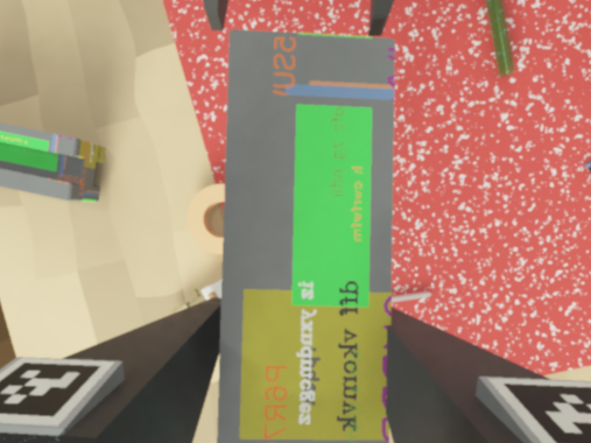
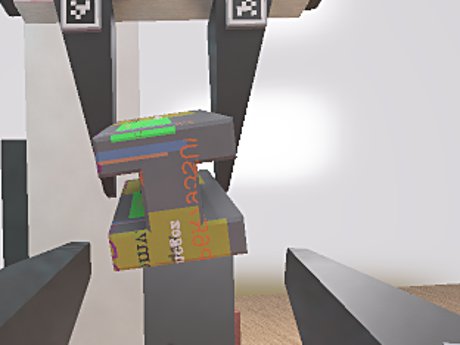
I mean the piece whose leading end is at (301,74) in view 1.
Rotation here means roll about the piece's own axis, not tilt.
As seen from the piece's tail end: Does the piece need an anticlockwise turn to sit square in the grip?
Yes
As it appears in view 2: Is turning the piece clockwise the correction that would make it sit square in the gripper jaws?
Yes
